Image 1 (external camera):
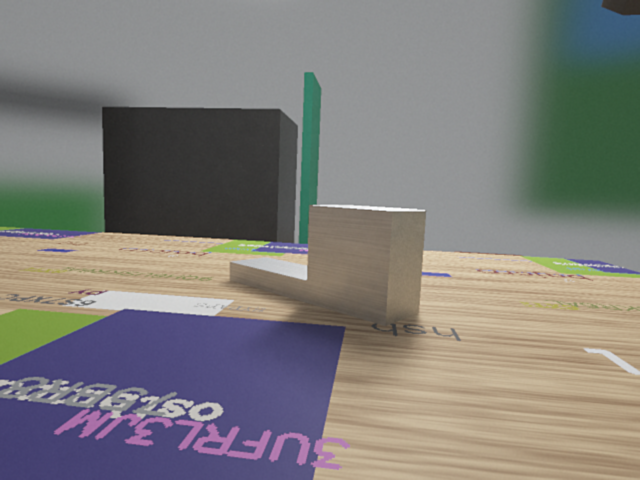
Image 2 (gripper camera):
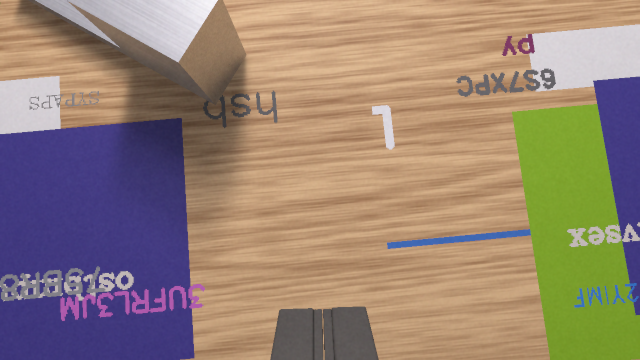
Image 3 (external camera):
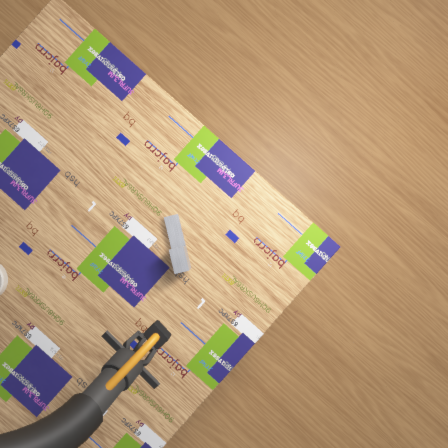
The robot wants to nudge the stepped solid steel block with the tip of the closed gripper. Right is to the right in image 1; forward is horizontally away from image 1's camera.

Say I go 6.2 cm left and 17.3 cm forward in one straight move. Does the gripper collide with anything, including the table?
No
